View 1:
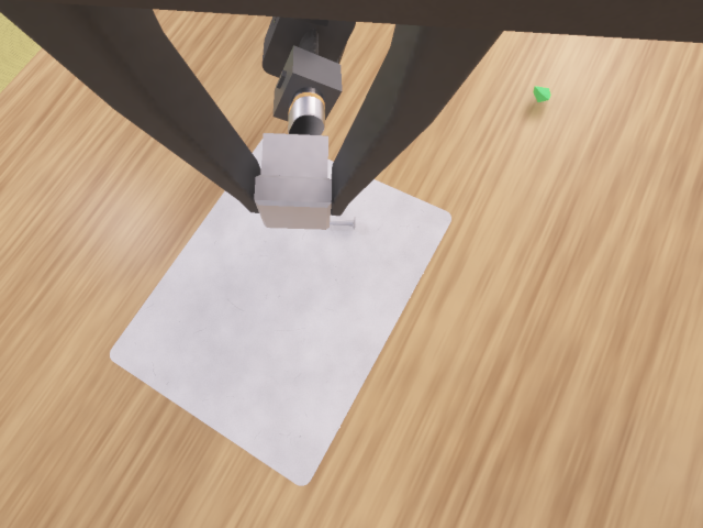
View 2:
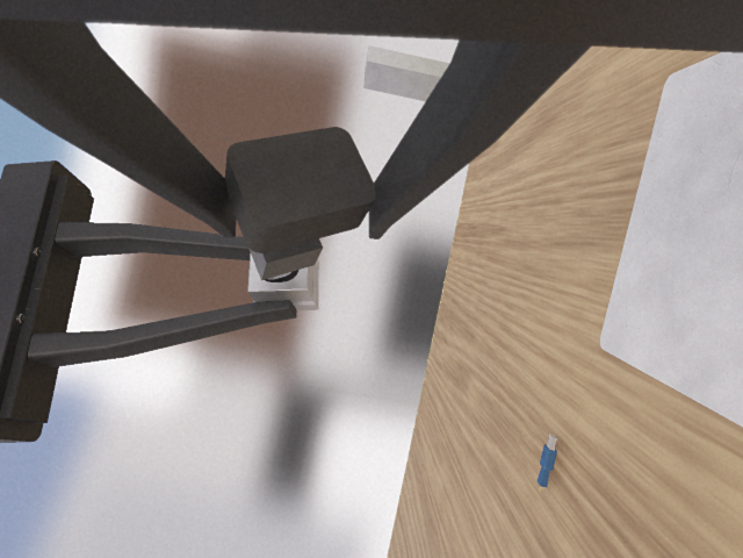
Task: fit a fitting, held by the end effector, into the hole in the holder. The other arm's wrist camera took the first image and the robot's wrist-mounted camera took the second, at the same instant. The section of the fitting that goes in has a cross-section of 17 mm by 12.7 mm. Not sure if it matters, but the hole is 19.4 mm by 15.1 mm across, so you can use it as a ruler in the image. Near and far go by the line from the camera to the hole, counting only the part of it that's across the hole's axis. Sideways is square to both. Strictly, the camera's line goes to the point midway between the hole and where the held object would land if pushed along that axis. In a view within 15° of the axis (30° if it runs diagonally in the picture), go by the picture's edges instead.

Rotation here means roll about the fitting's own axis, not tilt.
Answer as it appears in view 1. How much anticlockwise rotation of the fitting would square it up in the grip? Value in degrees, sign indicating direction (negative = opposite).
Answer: +23
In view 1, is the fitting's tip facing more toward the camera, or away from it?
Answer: Toward
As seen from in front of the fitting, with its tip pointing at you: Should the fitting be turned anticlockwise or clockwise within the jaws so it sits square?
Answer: Anticlockwise
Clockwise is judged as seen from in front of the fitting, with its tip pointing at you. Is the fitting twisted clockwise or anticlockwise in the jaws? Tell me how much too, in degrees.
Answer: Clockwise, 23°
